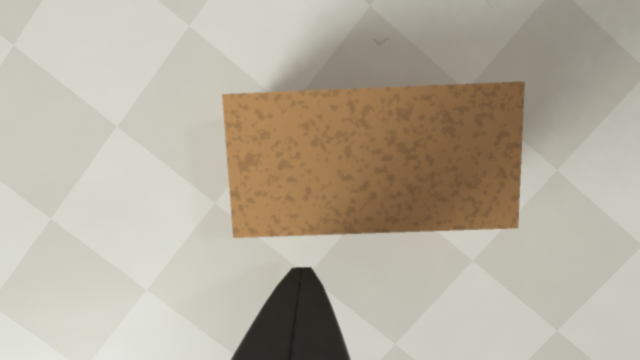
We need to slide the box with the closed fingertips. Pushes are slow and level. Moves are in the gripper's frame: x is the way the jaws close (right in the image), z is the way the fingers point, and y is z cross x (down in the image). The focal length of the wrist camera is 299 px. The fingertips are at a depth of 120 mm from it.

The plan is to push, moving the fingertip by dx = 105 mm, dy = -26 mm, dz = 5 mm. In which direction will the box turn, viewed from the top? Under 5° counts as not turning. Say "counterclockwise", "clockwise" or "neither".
neither

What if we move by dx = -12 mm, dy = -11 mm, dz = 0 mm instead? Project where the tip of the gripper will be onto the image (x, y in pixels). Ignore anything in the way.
[270, 248]
